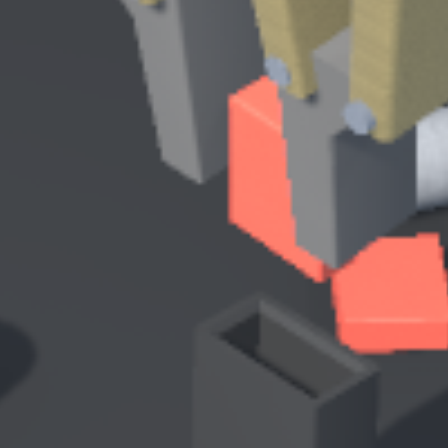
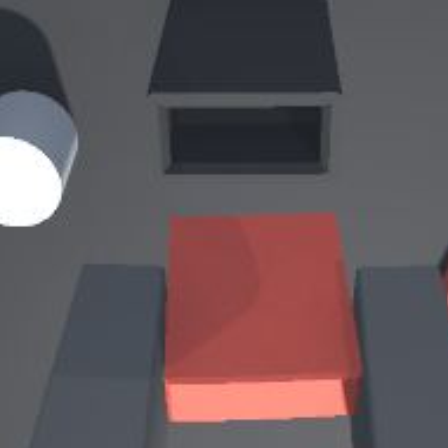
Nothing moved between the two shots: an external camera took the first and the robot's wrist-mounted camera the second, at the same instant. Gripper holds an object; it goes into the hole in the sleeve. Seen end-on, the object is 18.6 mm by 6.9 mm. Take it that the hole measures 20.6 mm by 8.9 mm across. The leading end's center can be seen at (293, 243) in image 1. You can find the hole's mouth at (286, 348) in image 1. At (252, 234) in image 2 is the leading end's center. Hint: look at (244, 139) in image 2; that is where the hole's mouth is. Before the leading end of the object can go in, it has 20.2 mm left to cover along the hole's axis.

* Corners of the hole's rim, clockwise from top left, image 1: (216, 329), (259, 305), (357, 367), (314, 392)
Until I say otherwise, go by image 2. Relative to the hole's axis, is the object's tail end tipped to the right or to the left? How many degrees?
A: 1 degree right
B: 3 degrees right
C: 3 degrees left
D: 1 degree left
B
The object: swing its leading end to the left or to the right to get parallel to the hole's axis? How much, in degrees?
Right, 3 degrees
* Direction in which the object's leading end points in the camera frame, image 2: [-0.05, -0.46, 0.88]
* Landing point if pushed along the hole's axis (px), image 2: (254, 144)
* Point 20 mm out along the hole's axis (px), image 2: (241, 229)
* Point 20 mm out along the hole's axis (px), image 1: (290, 238)
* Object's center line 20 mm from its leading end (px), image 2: (261, 368)
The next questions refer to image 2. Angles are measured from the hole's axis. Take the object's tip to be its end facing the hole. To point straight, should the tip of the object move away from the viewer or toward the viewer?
away
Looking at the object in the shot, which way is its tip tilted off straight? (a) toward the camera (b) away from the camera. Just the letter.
a
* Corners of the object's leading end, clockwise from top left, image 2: (174, 217), (330, 212), (327, 250), (177, 255)
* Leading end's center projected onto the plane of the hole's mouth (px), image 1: (289, 354)
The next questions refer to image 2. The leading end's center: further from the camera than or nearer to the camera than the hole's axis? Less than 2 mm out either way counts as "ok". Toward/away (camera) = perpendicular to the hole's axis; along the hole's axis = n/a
ok
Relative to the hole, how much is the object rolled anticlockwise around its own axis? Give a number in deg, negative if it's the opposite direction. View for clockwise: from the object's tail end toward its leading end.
-1
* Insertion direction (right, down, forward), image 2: [0.00, -0.38, 0.92]
